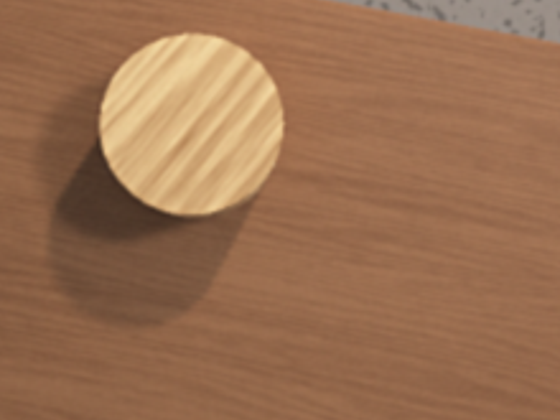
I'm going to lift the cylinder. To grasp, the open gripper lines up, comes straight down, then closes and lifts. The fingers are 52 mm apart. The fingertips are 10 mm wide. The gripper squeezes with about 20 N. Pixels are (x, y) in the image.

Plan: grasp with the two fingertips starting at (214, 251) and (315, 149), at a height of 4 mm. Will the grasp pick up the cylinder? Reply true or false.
false
